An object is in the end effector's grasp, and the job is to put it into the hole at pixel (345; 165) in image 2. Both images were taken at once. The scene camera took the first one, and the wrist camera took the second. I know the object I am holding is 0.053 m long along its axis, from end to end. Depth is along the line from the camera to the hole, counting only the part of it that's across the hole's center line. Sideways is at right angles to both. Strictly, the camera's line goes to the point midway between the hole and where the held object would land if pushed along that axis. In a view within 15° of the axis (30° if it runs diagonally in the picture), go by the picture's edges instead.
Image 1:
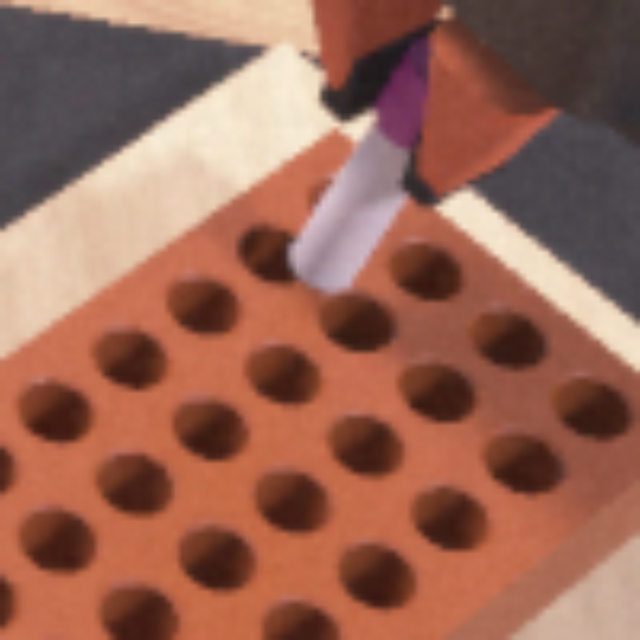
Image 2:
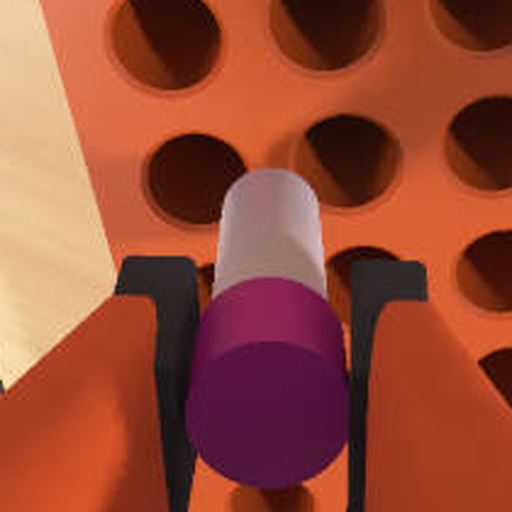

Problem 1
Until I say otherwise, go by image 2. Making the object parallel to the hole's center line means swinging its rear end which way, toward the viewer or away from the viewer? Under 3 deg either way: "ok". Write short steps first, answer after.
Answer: Leading end at (270, 211)
50 mm back along its center line: (269, 400)
If it were straight, that would be at (241, 482)
The difference has a component of 77.2 px toward the viewer
At about 8.65 px/mm, that's 77.2 / 8.65 = 8.9 mm
Its rear end leans asin(8.9 / 50) = 10° that way, so its leading end points away from the viewer
So: away

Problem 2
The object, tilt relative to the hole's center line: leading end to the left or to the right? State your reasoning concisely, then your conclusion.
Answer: Leading end at (270, 211)
50 mm back along its center line: (269, 400)
If it were straight, that would be at (241, 482)
The difference has a component of 24.9 px to the right
At about 11.28 px/mm, that's 24.9 / 11.28 = 2.2 mm
Its rear end leans asin(2.2 / 50) = 3° that way, so its leading end points to the left
So: left

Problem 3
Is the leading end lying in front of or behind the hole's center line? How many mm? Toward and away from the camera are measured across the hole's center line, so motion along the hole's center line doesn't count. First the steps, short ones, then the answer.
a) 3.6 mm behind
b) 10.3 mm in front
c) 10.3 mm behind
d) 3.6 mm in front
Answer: Image 2: leading end at (270, 211), hole at (345, 165)
Image 1: leading end at (319, 267), hole at (356, 320)
Let g be the gap along the axis, d the offset away from image 2's camera, and s the offset to the right in image 2
s ≈ -9.0 mm
In image 2 it looks 5.7 mm out along the axis: 0.46 g + 0.89 d + 0.06 s = 5.7
In image 1 it looks 6.2 mm out along the axis: 0.65 g - 0.62 d - 0.45 s = 6.2
Solving: g = 6.7 mm, d = 3.6 mm
So: a
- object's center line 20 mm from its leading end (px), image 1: (366, 195)
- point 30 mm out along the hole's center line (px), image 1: (400, 215)
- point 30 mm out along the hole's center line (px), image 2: (344, 294)
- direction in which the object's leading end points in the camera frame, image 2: [-0.05, -0.42, 0.90]
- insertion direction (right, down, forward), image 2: [0.01, -0.58, 0.82]
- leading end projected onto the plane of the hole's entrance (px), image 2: (273, 185)
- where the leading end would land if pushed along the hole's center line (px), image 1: (310, 290)

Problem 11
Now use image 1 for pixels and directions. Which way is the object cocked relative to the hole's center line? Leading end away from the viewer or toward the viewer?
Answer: toward
